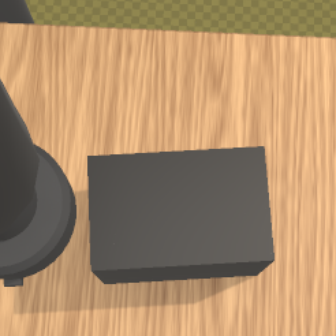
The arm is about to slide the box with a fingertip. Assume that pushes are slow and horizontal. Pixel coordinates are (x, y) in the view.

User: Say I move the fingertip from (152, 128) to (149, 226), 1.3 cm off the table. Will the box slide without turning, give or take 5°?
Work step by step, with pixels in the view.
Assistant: In the view, it goes mostly down.
The center of mass is at (178, 220). Projected to the push's height, it's at (178, 228).
The push's line passes left of the center of mass.
Pushing down, left of the center of mass, turns it counterclockwise.
Answer: No.
